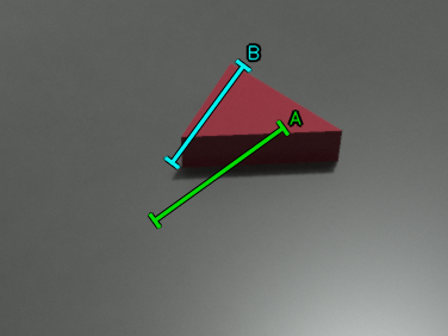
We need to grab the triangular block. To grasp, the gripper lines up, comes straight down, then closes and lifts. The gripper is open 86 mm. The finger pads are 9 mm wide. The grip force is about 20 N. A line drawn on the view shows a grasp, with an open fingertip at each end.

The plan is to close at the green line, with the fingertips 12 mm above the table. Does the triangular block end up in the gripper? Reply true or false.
false
